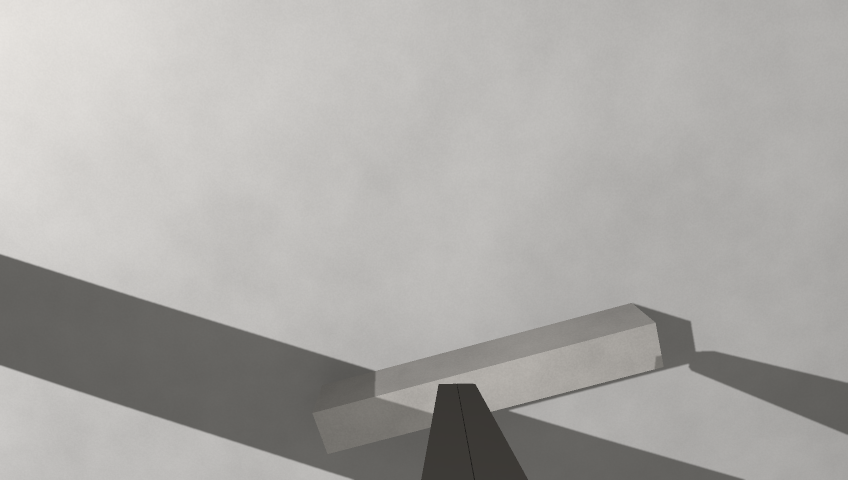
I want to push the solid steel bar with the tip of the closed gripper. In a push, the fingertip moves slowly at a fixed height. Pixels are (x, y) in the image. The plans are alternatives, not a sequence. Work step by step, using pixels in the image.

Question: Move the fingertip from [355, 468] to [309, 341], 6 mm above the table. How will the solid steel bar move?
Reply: Center of mass: [483, 376]
Looking along the push, its line passes 69 mm left of the center of mass.
Pushing on the left turns it clockwise.
Answer: It slides, and turns clockwise by about 30° (seen from above).

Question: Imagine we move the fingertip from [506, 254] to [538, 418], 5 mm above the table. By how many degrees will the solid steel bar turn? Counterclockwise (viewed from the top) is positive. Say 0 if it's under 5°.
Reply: Center of mass: [483, 376]
Looking along the push, its line passes 21 mm left of the center of mass.
Pushing on the left turns it clockwise.
Answer: -36

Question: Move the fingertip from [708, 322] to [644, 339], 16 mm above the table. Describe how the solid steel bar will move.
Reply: Center of mass: [483, 376]
The line of the push goes through the center of mass.
That leaves almost no lever to turn it.
Answer: It slides along with almost no turn.

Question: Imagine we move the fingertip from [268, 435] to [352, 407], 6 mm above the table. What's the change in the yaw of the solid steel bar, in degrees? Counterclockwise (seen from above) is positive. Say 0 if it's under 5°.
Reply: Center of mass: [483, 376]
Looking along the push, its line passes 3 mm left of the center of mass.
That leaves almost no lever to turn it.
Answer: 0

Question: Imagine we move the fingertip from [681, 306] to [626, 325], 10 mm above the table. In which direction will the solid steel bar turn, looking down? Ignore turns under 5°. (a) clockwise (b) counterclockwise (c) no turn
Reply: Center of mass: [483, 376]
The line of the push goes through the center of mass.
That leaves almost no lever to turn it.
Answer: c

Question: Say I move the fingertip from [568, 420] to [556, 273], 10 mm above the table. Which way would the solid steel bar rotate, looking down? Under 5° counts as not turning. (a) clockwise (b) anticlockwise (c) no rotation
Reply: Center of mass: [483, 376]
Looking along the push, its line passes 36 mm right of the center of mass.
Pushing on the right turns it counterclockwise.
Answer: b
